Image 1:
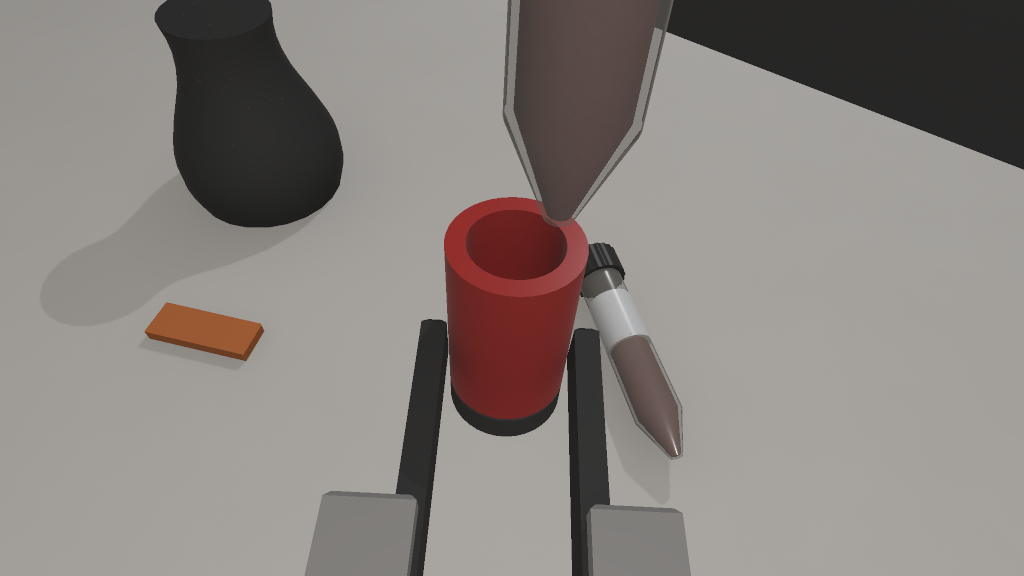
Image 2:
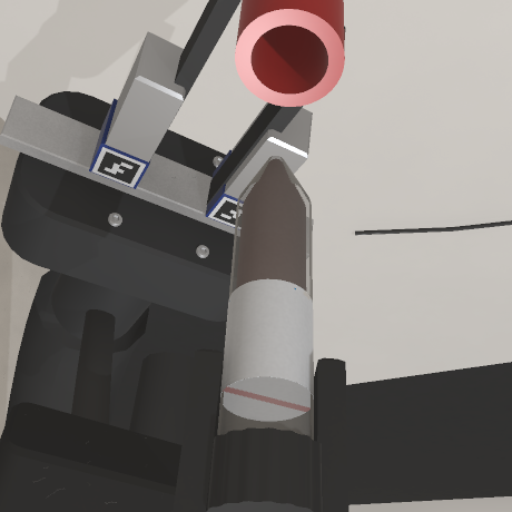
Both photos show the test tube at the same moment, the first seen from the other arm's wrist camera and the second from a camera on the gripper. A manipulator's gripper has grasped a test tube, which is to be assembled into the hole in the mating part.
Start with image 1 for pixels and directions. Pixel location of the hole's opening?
[516, 242]

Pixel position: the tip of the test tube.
[558, 217]

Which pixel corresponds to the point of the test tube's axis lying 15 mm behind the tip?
[572, 121]

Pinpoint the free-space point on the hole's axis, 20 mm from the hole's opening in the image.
[524, 150]

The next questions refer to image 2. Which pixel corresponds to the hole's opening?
[289, 61]

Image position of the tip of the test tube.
[276, 162]

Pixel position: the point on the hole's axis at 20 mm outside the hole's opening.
[286, 115]

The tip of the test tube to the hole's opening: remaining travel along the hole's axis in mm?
18.8 mm

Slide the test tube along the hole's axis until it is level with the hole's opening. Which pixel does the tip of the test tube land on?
[279, 112]

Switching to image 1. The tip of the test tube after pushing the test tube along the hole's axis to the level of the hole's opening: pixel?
[545, 303]

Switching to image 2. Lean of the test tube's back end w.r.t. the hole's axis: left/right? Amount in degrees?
1 deg right

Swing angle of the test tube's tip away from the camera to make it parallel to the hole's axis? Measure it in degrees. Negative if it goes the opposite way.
-2

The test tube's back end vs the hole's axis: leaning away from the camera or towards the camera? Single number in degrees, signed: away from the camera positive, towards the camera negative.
-2

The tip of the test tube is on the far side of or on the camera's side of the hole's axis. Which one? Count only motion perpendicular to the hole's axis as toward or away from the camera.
Far side

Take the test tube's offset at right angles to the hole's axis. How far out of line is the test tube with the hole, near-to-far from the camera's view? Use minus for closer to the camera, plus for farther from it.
+15.2 mm

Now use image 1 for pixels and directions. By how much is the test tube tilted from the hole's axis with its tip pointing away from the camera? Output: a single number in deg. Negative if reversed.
-2

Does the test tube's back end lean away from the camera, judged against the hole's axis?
Yes
